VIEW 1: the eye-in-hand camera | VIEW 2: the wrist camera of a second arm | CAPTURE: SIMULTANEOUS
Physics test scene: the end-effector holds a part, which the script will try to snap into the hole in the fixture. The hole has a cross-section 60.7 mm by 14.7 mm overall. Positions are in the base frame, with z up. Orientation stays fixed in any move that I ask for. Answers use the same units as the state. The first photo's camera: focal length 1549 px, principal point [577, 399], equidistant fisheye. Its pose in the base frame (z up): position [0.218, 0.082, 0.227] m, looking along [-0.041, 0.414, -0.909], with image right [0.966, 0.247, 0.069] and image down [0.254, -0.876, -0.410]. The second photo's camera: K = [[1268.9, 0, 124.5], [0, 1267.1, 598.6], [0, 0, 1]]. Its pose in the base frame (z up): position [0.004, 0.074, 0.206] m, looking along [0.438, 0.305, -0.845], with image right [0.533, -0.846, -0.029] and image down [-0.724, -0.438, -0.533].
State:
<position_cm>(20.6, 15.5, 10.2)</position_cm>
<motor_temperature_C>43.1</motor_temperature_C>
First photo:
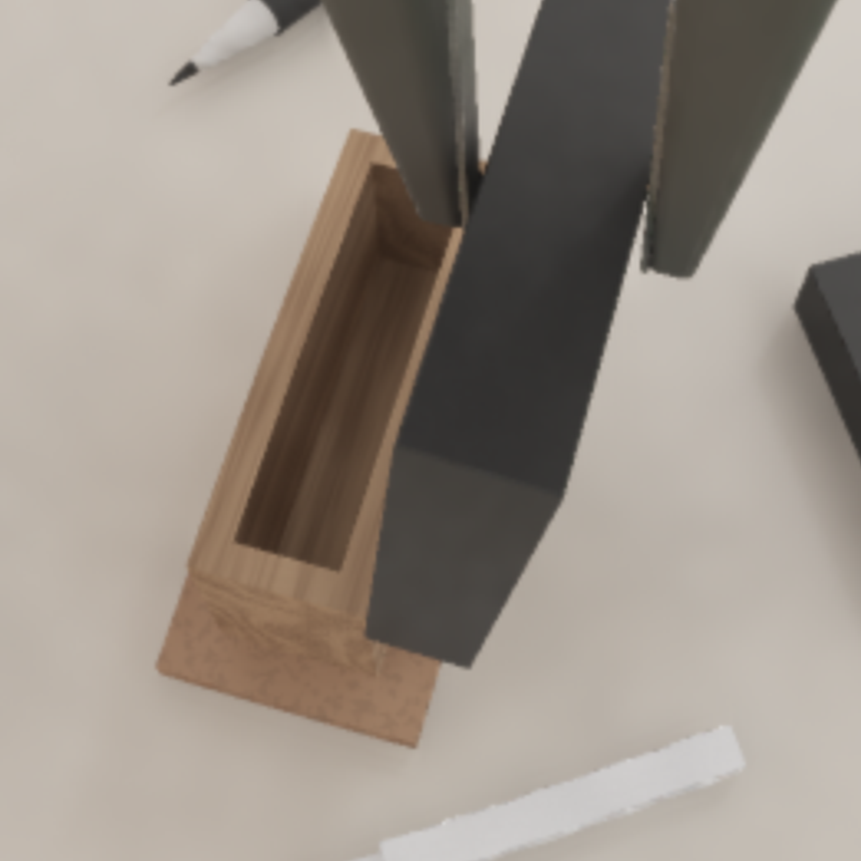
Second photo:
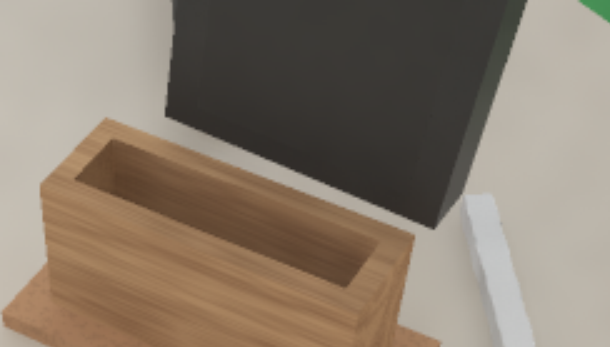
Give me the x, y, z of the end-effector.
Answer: (20.6, 15.5, 10.2)
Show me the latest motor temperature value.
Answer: 43.1 C
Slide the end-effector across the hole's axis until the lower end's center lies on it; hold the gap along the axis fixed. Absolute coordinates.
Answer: (18.6, 16.3, 10.2)
